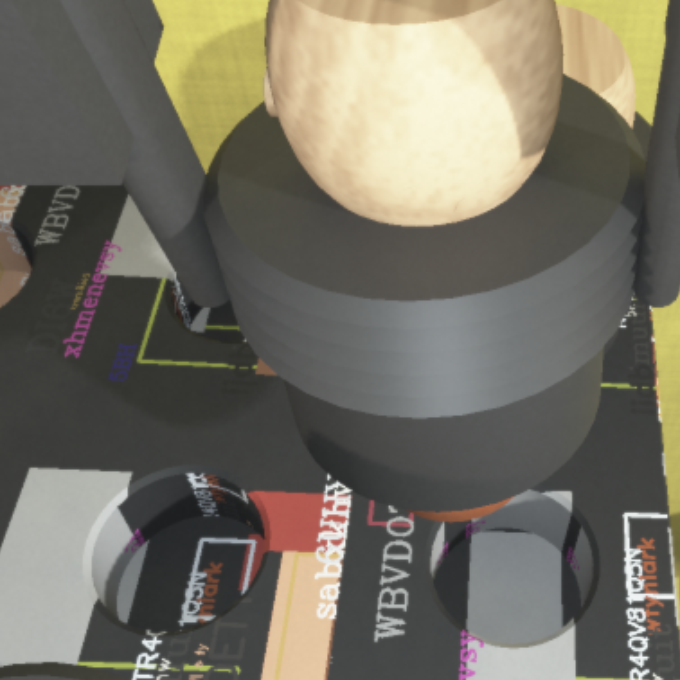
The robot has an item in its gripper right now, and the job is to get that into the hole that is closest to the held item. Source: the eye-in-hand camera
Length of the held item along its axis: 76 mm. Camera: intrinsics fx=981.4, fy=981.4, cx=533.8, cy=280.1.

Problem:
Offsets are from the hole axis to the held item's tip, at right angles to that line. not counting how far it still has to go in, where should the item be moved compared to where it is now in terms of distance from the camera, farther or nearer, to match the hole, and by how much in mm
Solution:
nearer, 5.8 mm
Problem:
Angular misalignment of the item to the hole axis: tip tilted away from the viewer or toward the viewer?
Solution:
Toward
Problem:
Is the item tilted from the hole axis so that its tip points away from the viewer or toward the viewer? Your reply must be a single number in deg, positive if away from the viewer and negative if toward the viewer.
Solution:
-6
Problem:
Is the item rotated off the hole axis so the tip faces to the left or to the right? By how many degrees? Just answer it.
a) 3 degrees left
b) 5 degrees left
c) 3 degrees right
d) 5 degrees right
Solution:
d
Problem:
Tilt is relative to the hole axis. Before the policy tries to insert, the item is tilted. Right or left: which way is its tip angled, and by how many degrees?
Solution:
Right, 5 degrees
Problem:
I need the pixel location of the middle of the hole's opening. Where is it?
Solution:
(512, 559)
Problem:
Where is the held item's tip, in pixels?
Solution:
(455, 454)
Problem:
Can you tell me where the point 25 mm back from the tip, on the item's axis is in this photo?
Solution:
(444, 338)
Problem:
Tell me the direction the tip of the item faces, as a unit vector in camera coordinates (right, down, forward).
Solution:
[0.00, 0.71, 0.70]
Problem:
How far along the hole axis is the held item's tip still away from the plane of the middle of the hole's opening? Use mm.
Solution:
21.6 mm
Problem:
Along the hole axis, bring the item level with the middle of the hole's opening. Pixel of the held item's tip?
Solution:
(452, 518)
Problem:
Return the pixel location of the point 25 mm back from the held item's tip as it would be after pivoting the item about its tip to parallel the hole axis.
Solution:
(459, 357)
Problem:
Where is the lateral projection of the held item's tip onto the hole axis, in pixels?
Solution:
(523, 498)
